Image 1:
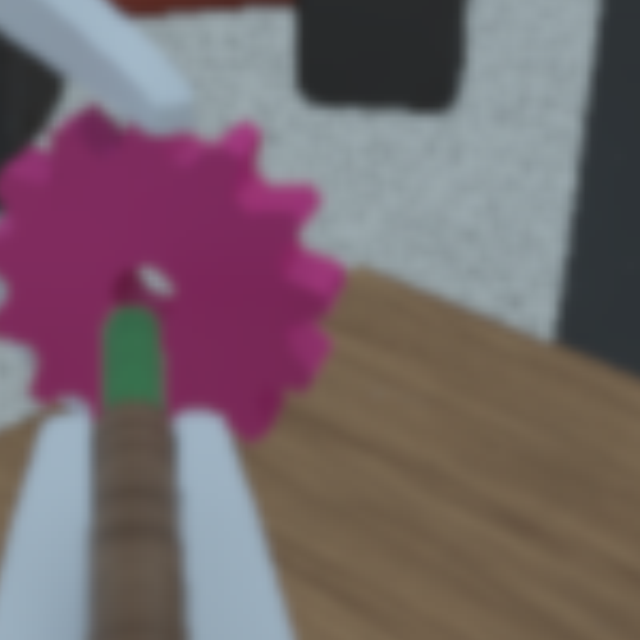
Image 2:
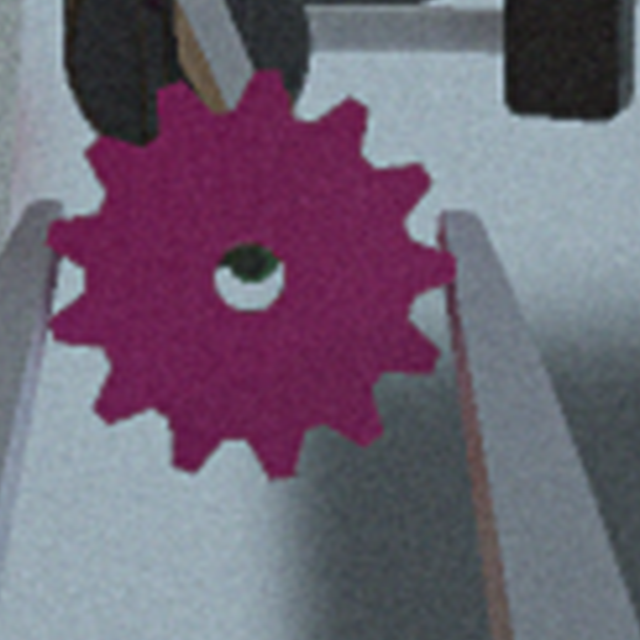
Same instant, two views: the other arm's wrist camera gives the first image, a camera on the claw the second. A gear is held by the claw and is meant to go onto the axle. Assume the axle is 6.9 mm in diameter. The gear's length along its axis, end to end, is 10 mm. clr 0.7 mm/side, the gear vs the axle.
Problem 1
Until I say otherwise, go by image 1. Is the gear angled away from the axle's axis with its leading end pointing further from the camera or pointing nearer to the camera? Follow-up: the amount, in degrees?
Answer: Further, 3 degrees
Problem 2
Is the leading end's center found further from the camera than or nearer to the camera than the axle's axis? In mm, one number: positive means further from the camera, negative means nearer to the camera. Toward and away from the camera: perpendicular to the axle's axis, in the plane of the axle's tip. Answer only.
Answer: -0.1
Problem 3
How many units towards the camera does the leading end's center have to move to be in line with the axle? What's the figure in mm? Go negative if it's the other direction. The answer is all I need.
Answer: -0.1
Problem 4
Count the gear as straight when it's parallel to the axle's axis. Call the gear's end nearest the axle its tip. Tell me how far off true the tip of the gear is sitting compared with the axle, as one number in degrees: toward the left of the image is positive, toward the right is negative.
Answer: 21°
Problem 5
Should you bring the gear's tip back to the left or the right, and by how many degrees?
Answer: The right, 21°
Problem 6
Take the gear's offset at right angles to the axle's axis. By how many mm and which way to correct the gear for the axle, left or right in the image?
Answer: 1.4 mm left
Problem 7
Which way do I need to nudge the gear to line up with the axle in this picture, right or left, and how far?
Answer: Left, 1.4 mm
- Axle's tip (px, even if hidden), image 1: [131, 327]
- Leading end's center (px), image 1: [142, 297]
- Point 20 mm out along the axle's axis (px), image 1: [130, 266]
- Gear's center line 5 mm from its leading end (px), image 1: [156, 281]
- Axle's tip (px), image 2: [252, 263]
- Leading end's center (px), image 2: [249, 276]
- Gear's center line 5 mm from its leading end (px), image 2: [249, 276]
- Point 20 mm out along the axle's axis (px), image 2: [244, 322]
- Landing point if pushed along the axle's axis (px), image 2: [252, 252]
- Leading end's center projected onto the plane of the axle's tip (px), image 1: [143, 326]
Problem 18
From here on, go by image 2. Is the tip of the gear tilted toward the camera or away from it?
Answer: away
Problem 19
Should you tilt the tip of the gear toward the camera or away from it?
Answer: toward
